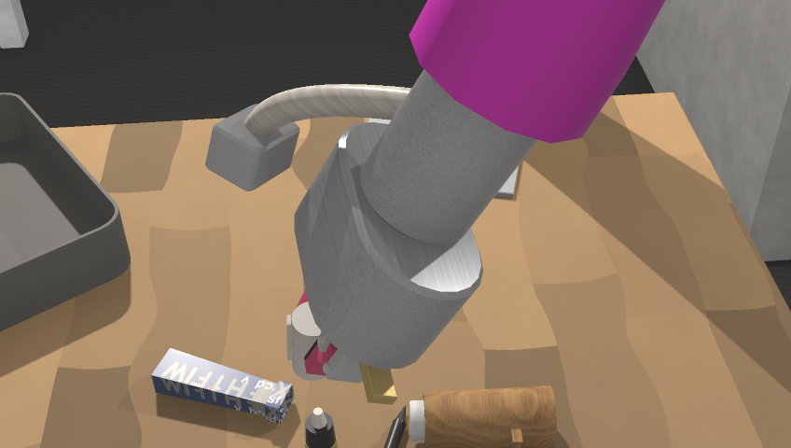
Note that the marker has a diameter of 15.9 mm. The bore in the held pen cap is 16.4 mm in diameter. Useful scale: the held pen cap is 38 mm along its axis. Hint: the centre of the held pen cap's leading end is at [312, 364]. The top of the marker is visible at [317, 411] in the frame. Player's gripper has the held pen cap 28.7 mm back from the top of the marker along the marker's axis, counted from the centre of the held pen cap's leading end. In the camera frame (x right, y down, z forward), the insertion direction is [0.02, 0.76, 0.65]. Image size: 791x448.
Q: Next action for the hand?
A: Tilt the held pen cap's upper end 4 degrees to the left and 9 degrees away from the viewer, pivoting on its bottom. Move the held pen cap 6 mm toward the viewer. Then push it straight on.
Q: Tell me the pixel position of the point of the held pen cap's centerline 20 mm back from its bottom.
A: [312, 340]
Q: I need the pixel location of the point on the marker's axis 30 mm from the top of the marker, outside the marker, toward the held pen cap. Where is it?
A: [314, 371]
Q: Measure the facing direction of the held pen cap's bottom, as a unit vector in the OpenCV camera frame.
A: [-0.07, 0.66, 0.75]
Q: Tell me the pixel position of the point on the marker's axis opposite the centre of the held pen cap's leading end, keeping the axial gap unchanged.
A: [314, 373]
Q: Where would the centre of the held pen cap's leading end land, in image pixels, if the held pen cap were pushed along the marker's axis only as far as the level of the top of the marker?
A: [316, 401]
